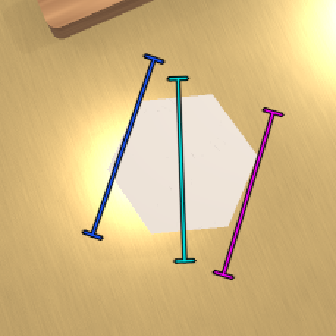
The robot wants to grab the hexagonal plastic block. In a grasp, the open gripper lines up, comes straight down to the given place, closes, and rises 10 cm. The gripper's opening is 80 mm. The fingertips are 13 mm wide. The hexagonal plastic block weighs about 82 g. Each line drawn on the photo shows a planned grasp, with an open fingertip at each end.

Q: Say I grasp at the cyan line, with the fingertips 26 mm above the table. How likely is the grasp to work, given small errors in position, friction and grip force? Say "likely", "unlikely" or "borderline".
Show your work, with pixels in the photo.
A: Open fingertips: [178, 78] and [184, 260]
Way in: clear.
The fingers overlap it by 7 mm from their tips.
Width at the pads: 57 mm
Once gripped, the pads press on it head-on.
Weight: about 82 g
Center of mass: [179, 163], 0 mm horizontally from the middle of where it's gripped
The pads can hold that.
Answer: likely
